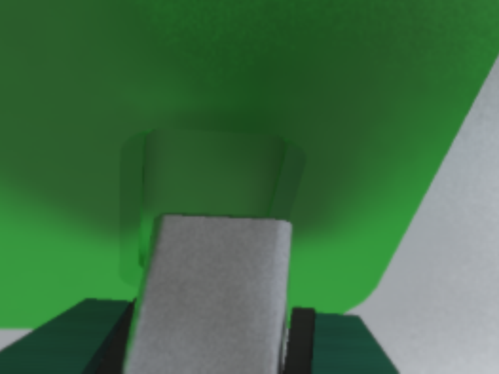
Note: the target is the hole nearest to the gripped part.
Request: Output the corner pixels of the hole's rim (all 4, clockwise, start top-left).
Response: x=142, y=138, x=290, y=147, x=252, y=285, x=135, y=283
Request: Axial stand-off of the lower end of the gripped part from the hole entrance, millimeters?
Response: 9 mm
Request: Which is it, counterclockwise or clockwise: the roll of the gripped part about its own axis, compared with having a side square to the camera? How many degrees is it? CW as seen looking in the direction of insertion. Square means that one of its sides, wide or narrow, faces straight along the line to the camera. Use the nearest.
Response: Counterclockwise, 5 degrees
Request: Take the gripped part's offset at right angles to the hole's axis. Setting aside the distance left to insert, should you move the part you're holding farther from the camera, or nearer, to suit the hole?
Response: Farther
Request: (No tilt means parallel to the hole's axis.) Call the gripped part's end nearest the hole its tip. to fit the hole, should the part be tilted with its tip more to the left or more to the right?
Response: left
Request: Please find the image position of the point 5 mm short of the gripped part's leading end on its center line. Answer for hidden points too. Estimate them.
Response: x=223, y=328
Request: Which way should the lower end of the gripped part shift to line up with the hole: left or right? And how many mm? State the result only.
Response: Left, 3 mm
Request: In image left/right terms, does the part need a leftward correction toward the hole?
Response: Yes
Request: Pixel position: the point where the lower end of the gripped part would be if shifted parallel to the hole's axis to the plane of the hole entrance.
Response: x=238, y=189
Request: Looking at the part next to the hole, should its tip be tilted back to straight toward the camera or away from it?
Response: Its tip should be tilted back away from the camera.
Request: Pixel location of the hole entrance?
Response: x=205, y=222
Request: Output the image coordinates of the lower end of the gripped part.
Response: x=231, y=271
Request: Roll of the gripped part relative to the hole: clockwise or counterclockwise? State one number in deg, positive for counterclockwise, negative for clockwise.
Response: 8
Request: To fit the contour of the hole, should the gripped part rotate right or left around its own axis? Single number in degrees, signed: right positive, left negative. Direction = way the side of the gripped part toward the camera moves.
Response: 8
